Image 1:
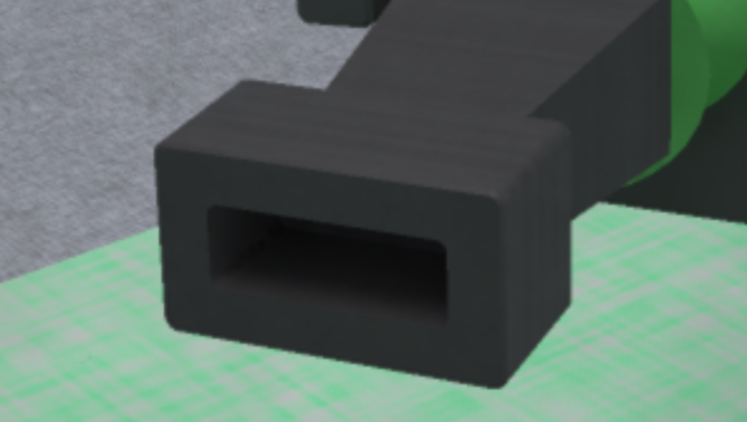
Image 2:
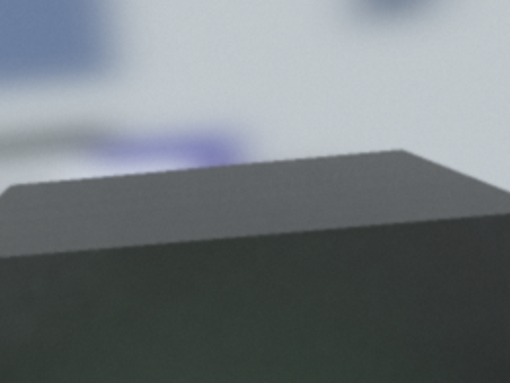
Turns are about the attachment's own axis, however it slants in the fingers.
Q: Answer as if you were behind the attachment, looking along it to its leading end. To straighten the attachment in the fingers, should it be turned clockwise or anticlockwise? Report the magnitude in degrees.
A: clockwise, 3°
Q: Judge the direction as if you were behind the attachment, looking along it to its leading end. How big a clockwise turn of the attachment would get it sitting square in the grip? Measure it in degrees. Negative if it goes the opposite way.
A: 3
